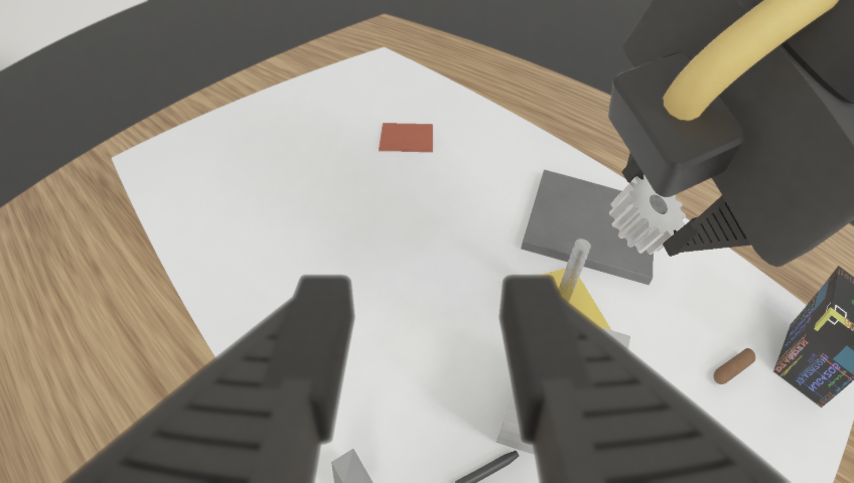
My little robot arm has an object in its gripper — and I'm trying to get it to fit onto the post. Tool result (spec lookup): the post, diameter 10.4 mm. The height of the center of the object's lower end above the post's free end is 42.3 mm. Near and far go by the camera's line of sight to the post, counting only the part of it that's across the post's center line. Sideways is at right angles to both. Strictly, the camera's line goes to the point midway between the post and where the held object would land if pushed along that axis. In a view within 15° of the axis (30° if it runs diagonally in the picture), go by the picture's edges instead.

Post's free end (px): (582, 244)
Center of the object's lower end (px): (637, 223)
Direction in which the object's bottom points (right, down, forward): [-0.25, 0.49, 0.84]
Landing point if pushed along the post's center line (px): (614, 275)
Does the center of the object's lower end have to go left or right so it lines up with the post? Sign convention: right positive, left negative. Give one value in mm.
-25.0
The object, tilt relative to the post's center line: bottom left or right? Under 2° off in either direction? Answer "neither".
Left
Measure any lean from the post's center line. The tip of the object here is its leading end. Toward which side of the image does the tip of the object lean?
Left
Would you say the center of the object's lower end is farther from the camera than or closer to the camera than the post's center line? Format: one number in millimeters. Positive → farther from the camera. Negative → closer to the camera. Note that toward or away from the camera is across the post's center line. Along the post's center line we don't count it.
-13.9
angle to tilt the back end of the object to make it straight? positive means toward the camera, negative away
-5°
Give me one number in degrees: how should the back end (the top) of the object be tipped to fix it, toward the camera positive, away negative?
-5°
